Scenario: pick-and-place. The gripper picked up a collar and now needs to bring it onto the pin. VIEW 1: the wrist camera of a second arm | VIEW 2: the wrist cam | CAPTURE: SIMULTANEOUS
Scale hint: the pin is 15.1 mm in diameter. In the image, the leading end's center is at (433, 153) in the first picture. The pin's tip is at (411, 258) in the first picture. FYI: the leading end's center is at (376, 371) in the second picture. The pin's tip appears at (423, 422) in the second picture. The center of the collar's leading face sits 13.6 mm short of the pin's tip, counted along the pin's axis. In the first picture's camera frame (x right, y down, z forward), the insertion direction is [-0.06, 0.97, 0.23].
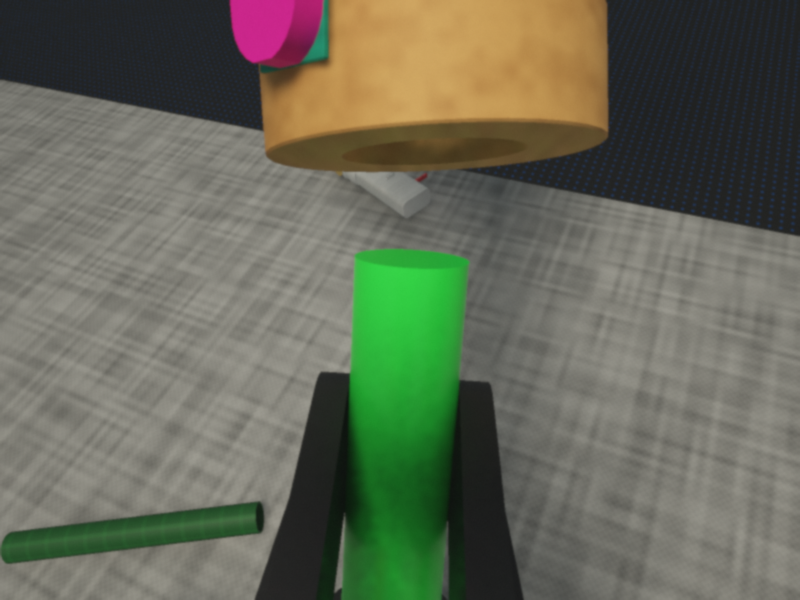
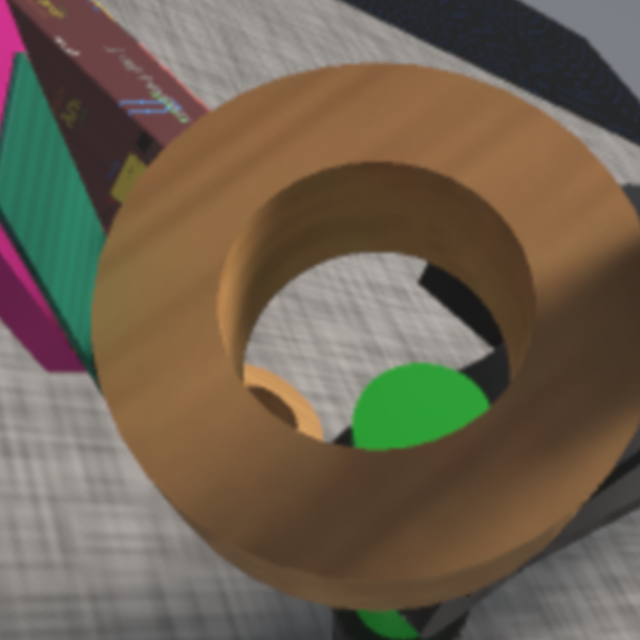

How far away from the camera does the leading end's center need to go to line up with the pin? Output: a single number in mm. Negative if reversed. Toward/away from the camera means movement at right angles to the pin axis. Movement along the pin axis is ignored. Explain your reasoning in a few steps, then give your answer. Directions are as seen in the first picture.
The first picture: leading end at (433, 153), pin at (411, 258)
The second picture: leading end at (376, 371), pin at (423, 422)
Let g be the gap along the axis, d the offset away from the first picture's camera, and s the offset to the right in the first picture
s ≈ 2.0 mm
In the first picture it looks 14.3 mm out along the axis: 0.99 g + 0.16 d = 14.3
In the second picture it looks 4.2 mm out along the axis: 0.48 g - 0.67 d + 0.56 s = 4.2
Solving: g = 13.6 mm, d = 5.2 mm
Final answer: -5.2

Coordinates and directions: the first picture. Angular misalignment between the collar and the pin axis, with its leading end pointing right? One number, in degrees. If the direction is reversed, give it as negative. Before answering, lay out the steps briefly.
Leading end at (433, 153)
10 mm back along its center line: (430, 76)
If it were straight, that would be at (439, 74)
The difference has a component of 8.1 px left
At about 7.57 px/mm, that's 8.1 / 7.57 = 1.1 mm
Its tail end leans asin(1.1 / 10) = 6° that way, so its leading end points right
Final answer: +6

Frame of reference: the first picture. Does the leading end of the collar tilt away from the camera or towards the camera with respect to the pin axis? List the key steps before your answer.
Leading end at (433, 153)
10 mm back along its center line: (430, 76)
If it were straight, that would be at (439, 74)
The difference has a component of 1.3 px away from the camera
At about 1.03 px/mm, that's 1.3 / 1.03 = 1.3 mm
Its tail end leans asin(1.3 / 10) = 7° that way, so its leading end points towards the camera
Final answer: Towards
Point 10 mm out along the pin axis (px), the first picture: (416, 181)
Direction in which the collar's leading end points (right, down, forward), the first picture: [0.05, 0.99, 0.11]
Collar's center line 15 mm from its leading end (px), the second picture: (376, 298)
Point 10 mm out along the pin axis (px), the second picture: (429, 373)
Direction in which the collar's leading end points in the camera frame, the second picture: [0.00, 0.31, 0.95]
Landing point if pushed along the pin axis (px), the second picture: (374, 438)
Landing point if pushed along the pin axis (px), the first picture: (427, 253)
